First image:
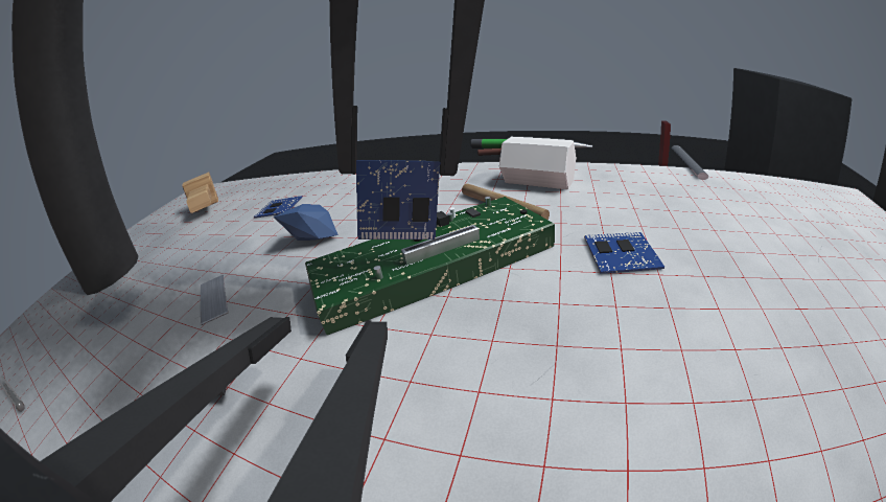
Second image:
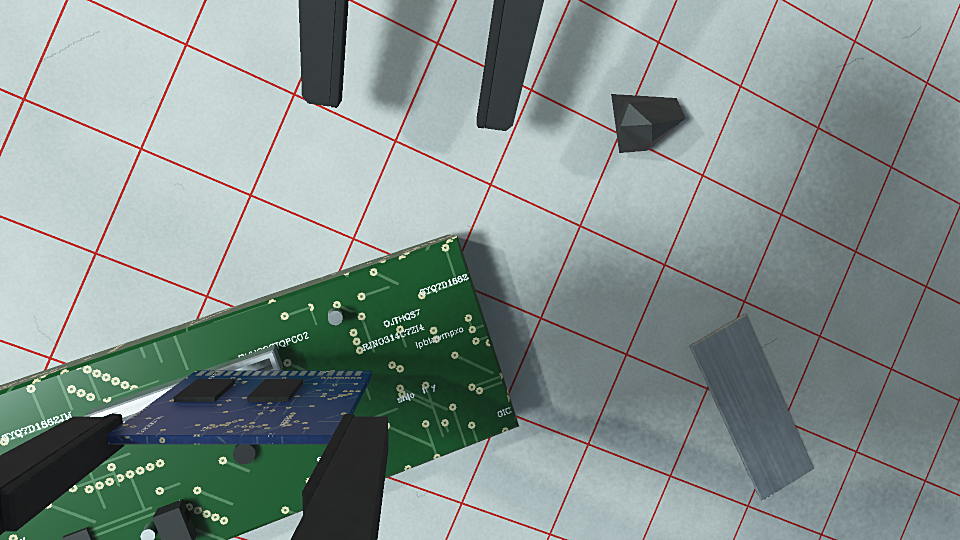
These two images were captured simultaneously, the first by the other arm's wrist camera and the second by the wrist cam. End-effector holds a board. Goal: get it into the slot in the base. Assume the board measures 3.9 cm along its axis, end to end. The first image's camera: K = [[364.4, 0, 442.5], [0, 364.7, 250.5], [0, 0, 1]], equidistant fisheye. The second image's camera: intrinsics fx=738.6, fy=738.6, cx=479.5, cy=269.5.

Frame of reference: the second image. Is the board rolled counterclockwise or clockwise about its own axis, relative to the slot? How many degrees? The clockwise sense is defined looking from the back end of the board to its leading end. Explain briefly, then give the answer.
Across its leading end, its midline runs from [196, 373] to [371, 373]
Matched to the slot, that would run from [202, 399] to [366, 348]
So it's rolled about 18° clockwise
=> Clockwise, 18 degrees

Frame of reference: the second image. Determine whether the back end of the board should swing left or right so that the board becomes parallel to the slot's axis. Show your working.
Leading end at [283, 373]
30 mm back along its center line: [239, 420]
If it were straight, that would be at [274, 409]
The difference has a component of 35.2 px left
At about 5.8 px/mm, that's 35.2 / 5.8 = 6.1 mm
Its back end leans asin(6.1 / 30) = 12° that way, so its leading end points right
=> Right

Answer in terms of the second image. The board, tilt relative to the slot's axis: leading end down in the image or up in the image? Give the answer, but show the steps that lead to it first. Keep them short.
Leading end at [283, 373]
30 mm back along its center line: [239, 420]
If it were straight, that would be at [274, 409]
The difference has a component of 10.4 px down in the image
At about 5.47 px/mm, that's 10.4 / 5.47 = 1.9 mm
Its back end leans asin(1.9 / 30) = 4° that way, so its leading end points up in the image
=> Up

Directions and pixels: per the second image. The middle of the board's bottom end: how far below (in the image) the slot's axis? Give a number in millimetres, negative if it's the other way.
-5.0

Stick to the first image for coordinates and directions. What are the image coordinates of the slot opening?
[440, 238]

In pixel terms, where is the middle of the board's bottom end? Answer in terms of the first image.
[396, 238]

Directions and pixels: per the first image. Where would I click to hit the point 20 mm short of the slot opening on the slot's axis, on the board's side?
[435, 202]

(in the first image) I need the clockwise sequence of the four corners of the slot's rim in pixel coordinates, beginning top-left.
[404, 249], [472, 225], [475, 227], [406, 251]

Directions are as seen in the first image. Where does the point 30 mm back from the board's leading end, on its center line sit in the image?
[397, 180]

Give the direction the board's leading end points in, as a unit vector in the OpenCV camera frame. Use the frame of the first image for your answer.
[-0.07, 0.90, 0.43]

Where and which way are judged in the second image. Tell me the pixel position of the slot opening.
[184, 394]

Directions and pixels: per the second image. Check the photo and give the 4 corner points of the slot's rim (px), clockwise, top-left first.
[91, 420], [269, 357], [273, 368], [96, 431]

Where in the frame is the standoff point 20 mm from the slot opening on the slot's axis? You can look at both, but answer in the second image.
[165, 418]

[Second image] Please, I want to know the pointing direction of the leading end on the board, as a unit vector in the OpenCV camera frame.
[0.00, -0.14, 0.99]

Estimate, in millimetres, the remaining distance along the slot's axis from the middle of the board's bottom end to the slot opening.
6.7 mm

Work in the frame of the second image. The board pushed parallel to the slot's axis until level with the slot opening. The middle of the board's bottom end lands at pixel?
[285, 367]

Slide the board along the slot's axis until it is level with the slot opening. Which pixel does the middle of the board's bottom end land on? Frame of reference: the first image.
[399, 250]
